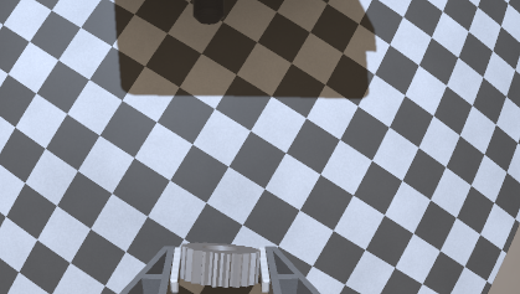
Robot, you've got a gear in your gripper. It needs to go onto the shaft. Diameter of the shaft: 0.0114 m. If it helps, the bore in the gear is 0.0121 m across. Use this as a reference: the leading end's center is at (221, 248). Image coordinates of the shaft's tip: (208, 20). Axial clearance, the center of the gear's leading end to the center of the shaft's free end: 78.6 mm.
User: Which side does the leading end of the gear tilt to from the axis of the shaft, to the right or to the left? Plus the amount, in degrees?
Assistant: right, 4°

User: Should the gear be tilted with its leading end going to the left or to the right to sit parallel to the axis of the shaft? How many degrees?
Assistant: left, 4°

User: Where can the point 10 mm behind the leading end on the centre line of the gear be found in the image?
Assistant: (218, 276)

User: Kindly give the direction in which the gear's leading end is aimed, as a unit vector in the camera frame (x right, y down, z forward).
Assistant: [0.07, -0.99, 0.12]

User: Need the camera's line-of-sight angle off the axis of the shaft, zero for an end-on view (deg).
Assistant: 68°

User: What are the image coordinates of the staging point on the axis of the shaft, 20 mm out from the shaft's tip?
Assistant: (208, 74)

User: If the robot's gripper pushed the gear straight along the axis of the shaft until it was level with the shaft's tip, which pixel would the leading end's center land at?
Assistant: (220, 22)

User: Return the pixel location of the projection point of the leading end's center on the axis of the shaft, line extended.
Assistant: (208, 248)

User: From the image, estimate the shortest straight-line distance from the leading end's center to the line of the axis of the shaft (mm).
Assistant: 4.6 mm
